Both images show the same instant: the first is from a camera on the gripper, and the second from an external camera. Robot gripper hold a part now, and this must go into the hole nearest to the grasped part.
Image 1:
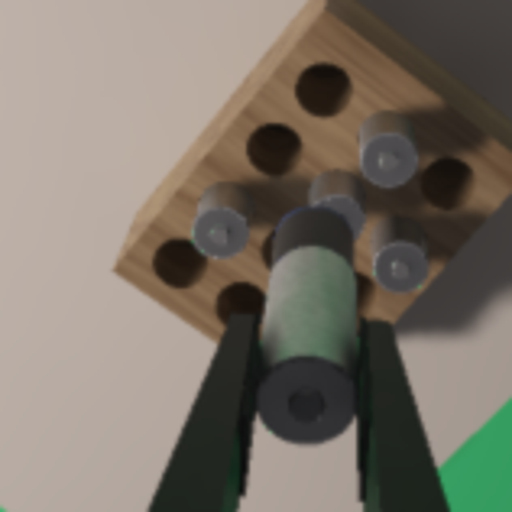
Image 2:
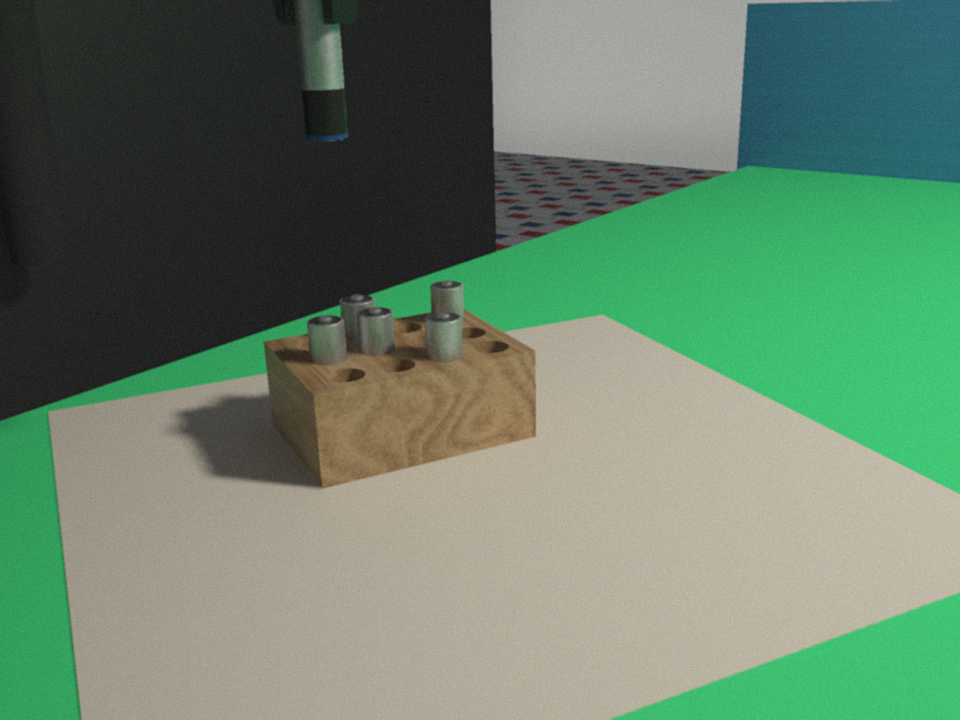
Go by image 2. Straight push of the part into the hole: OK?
Yes. It's lined up and straight, so push it straight in.
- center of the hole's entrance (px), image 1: [324, 90]
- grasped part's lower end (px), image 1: [314, 241]
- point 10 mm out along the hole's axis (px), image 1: [323, 102]
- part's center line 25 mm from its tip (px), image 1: [311, 310]
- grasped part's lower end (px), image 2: [327, 138]
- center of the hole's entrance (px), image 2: [345, 375]
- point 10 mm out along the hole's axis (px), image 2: [343, 350]
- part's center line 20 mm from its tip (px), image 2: [322, 78]
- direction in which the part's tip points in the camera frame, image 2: [0.03, 0.94, 0.34]
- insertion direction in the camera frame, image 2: [0.03, 0.94, 0.35]
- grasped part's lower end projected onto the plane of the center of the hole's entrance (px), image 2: [346, 375]
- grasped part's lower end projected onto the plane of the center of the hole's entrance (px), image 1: [323, 90]
